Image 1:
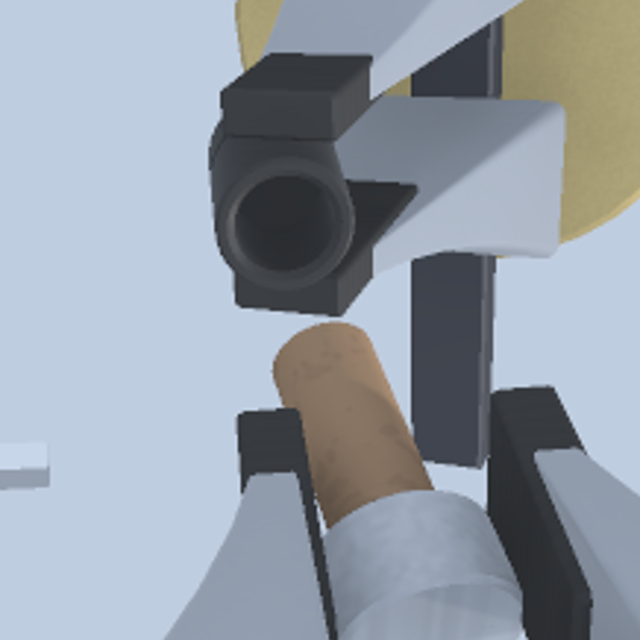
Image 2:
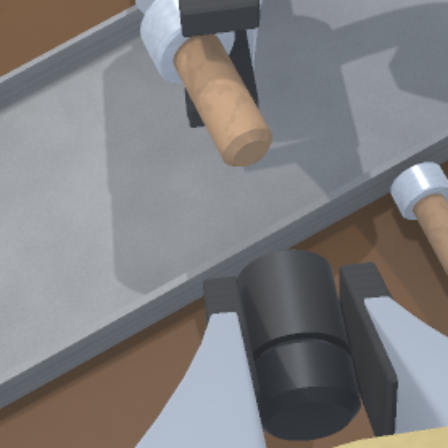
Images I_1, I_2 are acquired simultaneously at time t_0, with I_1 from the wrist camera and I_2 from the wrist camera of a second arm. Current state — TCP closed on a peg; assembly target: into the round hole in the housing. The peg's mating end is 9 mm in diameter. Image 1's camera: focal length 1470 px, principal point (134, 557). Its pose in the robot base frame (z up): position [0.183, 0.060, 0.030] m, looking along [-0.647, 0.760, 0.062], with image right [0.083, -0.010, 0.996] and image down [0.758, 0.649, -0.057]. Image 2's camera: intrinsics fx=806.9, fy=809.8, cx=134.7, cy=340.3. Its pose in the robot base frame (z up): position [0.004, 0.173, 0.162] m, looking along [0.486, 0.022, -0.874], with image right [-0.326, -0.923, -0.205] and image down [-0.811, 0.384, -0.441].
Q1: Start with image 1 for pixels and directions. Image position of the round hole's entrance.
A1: (284, 227)

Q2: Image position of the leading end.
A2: (318, 351)

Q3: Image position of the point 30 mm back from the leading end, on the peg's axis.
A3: (422, 617)

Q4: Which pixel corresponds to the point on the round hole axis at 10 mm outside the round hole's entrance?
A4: (292, 265)

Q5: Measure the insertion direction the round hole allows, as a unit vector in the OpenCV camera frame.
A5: [0.01, -0.55, 0.83]

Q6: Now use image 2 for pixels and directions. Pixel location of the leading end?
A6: (250, 153)

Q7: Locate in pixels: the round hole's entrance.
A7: (283, 278)

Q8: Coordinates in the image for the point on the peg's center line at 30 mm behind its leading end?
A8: (182, 27)

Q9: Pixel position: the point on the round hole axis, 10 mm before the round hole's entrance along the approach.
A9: (274, 226)

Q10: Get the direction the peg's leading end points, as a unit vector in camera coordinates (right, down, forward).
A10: [0.35, 0.85, -0.40]

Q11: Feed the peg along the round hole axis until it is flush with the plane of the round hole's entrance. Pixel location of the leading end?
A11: (270, 275)

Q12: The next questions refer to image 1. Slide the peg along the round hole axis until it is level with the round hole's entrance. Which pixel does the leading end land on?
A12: (295, 244)

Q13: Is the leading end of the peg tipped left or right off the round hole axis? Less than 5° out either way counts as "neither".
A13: Left

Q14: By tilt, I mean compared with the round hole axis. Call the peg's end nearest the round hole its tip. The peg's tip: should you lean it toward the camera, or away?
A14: away

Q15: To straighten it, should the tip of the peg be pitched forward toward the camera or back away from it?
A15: The tip should be pitched back away from the camera.

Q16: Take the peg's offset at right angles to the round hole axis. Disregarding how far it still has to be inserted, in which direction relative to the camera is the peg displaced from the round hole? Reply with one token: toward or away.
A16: away

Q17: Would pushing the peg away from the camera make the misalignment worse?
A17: Yes
